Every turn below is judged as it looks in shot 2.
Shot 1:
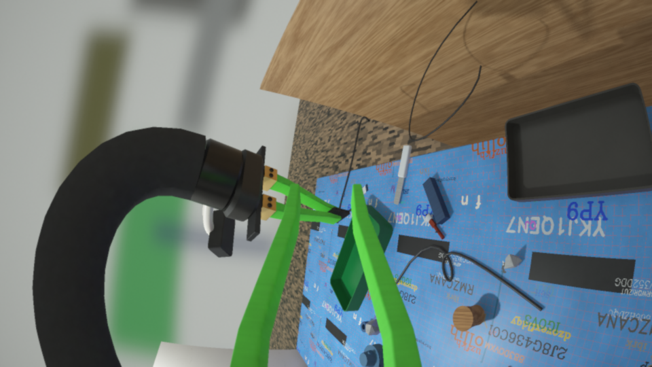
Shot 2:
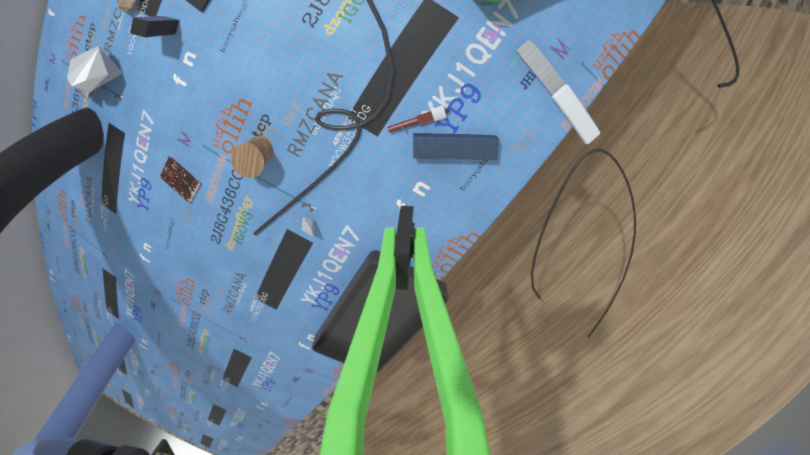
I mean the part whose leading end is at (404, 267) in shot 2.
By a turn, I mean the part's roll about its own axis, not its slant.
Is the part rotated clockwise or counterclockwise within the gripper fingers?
Clockwise
